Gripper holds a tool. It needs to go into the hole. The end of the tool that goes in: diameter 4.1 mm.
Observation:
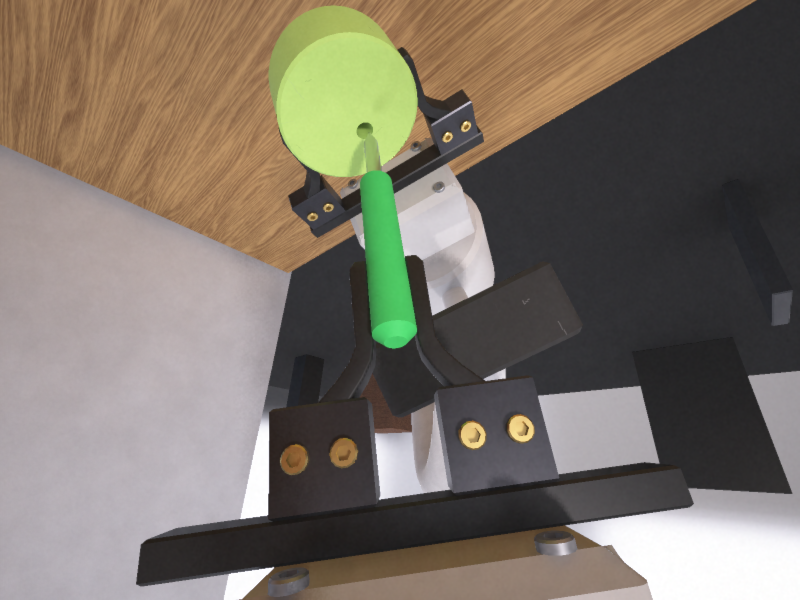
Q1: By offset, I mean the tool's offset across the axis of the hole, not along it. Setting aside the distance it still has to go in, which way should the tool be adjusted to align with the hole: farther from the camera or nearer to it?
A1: Farther
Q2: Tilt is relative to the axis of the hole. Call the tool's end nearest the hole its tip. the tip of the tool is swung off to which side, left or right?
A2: right
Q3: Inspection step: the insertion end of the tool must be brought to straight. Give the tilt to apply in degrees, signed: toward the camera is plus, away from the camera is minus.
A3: 7°
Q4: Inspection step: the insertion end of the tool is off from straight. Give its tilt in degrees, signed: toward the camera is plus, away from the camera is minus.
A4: -7°
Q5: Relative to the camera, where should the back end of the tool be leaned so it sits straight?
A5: Away from the camera
